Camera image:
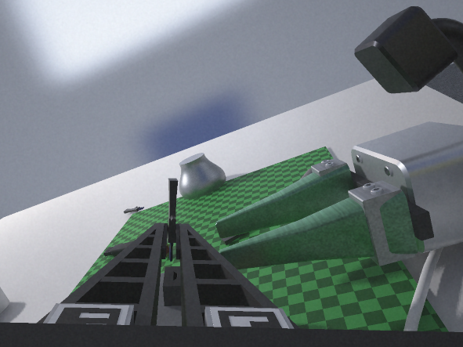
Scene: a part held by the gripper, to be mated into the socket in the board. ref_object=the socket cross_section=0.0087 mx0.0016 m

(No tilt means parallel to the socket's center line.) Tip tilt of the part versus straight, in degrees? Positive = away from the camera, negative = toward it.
-6°
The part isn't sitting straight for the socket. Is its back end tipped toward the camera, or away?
Away
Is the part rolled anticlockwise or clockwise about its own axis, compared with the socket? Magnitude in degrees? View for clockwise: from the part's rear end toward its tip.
Can't tell exactly from this view: somewhere between 19 deg clockwise and 12 deg anticlockwise. I'd look again from closer, or from another side.
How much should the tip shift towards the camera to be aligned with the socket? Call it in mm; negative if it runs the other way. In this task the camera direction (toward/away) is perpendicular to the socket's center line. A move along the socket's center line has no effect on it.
2
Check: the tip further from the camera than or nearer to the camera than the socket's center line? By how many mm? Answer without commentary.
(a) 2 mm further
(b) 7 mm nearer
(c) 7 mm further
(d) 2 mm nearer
a
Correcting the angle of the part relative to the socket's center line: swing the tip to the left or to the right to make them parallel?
Right
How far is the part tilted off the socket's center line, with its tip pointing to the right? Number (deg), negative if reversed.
-5
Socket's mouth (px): (175, 275)
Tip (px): (170, 259)
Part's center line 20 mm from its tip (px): (171, 220)
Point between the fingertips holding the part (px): (171, 227)
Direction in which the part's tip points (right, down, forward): [-0.03, 0.98, 0.18]
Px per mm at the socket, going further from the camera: 1.0
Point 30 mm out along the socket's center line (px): (171, 219)
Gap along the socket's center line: 8 mm
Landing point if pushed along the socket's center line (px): (171, 273)
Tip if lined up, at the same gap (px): (174, 261)
